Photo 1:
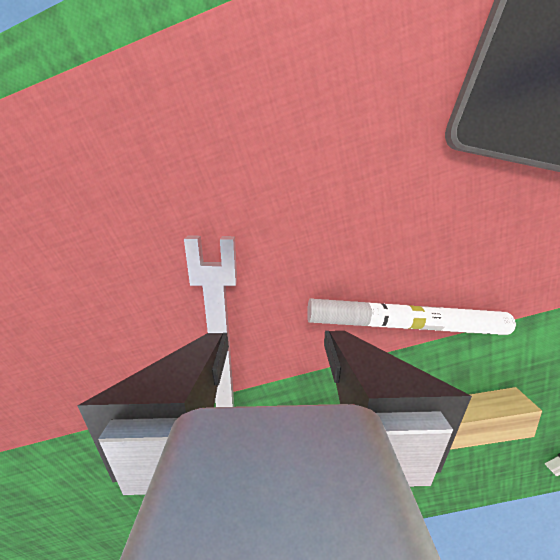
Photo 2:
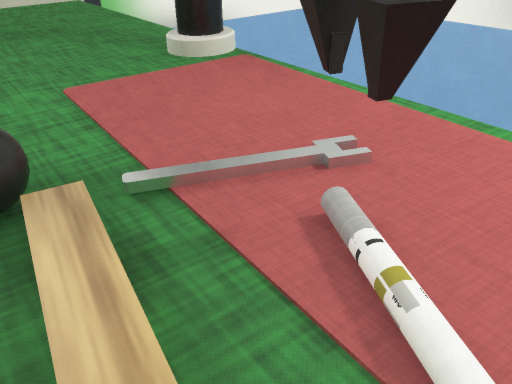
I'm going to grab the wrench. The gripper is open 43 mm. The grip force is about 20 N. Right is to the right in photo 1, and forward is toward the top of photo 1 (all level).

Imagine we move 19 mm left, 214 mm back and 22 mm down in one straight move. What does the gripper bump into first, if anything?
The ball

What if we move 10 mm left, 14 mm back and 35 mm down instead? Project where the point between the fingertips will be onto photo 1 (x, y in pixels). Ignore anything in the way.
(259, 321)

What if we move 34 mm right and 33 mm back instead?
(344, 391)

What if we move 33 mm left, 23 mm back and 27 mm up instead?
(190, 431)

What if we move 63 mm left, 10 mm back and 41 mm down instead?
(172, 311)

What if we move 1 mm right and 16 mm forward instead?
(277, 308)

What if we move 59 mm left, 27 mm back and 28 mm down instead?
(175, 348)

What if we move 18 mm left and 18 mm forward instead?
(233, 304)
